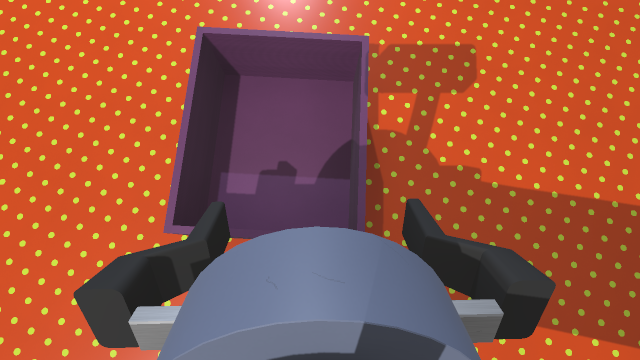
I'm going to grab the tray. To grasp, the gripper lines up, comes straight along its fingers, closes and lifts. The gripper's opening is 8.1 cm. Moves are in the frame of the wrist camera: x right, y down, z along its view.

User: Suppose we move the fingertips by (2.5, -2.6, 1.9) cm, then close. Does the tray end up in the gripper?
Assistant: Yes
